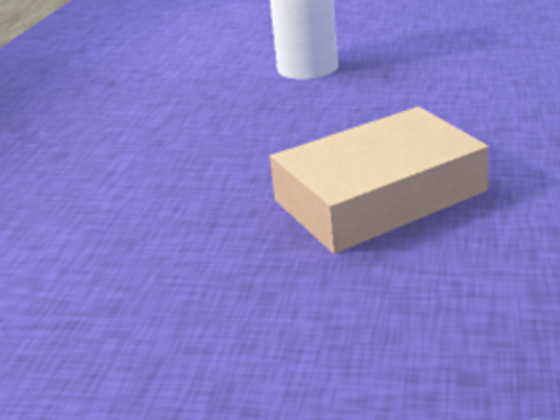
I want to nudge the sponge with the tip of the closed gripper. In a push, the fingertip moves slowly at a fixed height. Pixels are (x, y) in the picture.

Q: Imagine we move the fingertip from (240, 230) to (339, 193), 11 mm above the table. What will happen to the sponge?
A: It slides along with almost no turn.
